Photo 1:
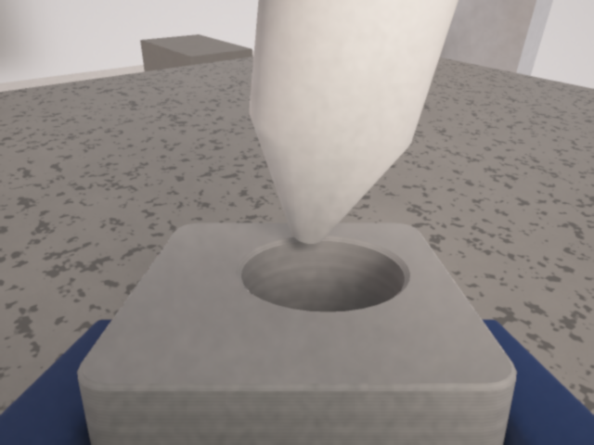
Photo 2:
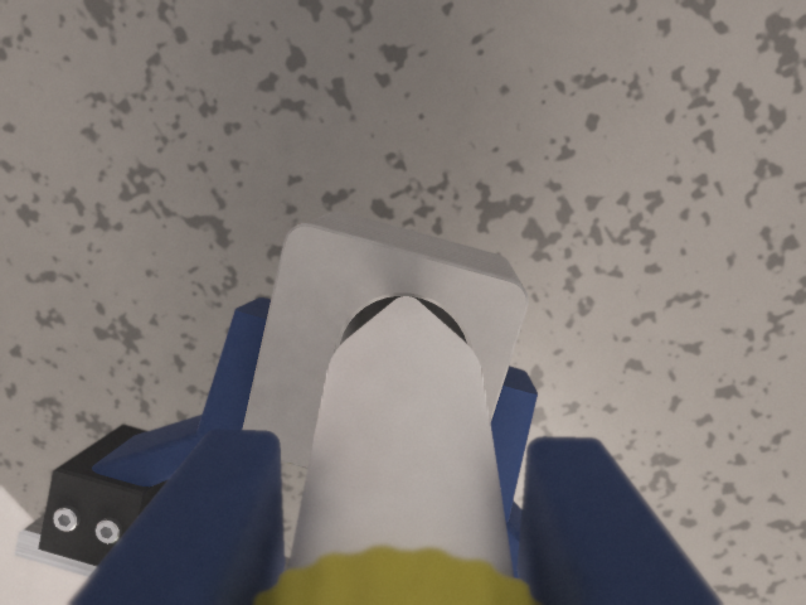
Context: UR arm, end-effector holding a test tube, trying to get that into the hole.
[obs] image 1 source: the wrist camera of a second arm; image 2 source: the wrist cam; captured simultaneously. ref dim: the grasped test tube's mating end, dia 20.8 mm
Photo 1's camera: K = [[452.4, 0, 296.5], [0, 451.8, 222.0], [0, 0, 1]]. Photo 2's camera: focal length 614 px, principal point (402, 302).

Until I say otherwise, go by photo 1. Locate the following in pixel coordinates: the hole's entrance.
(322, 267)
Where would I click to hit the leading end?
(308, 232)
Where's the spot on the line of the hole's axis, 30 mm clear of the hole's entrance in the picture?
(327, 23)
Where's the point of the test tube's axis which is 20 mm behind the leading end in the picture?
(333, 109)
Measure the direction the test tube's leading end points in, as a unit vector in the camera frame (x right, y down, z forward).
[-0.14, 0.79, 0.60]
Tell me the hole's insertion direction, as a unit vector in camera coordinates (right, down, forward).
[0.00, 0.94, 0.34]
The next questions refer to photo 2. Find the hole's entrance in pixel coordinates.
(403, 361)
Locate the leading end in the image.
(406, 310)
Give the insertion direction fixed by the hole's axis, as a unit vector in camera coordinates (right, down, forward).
[0.08, -0.21, 0.97]
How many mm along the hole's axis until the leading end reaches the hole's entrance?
2 mm
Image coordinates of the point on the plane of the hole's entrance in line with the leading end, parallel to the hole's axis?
(406, 308)
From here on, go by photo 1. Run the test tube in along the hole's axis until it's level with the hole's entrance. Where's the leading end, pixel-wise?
(308, 242)
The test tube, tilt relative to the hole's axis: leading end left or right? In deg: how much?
9° left
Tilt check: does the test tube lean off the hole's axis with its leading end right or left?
left
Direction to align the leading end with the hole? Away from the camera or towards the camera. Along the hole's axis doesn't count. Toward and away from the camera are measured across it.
towards
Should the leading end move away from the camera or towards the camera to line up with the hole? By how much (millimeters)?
9 mm towards
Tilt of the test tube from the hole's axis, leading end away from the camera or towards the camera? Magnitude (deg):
17° away
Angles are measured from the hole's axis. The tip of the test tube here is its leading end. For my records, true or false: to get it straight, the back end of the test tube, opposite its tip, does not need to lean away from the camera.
False
